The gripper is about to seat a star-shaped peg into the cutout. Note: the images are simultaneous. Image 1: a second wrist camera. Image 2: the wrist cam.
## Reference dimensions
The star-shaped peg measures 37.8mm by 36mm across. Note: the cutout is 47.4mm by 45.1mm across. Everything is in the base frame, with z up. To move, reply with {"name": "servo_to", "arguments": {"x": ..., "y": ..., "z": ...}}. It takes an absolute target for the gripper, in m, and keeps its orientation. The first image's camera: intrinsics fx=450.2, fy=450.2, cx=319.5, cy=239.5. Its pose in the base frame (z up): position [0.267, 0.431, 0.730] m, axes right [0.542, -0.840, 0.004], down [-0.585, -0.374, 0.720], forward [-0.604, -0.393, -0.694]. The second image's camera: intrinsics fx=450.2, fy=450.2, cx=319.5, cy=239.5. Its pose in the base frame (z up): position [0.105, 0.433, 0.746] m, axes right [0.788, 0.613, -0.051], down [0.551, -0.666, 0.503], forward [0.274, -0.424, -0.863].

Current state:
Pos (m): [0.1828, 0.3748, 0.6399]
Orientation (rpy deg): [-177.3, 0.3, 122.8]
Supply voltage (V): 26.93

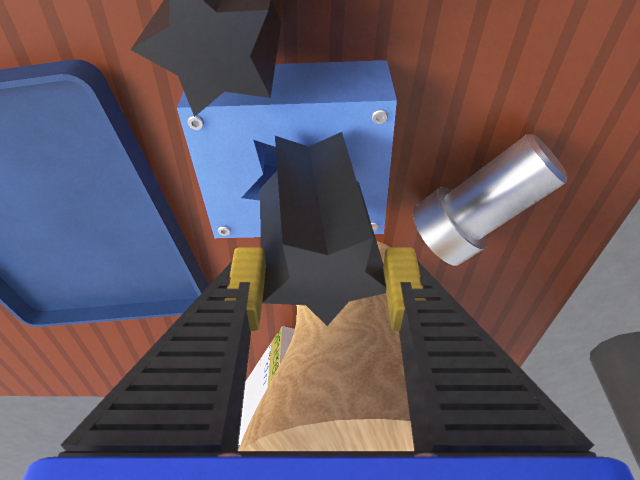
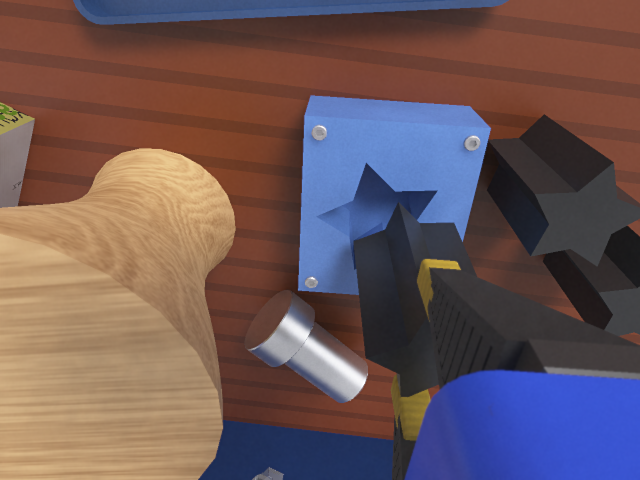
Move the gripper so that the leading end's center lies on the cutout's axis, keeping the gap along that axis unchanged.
{"name": "servo_to", "arguments": {"x": 0.1714, "y": 0.3737, "z": 0.6399}}
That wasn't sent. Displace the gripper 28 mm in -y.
{"name": "servo_to", "arguments": {"x": 0.1828, "y": 0.3468, "z": 0.6399}}
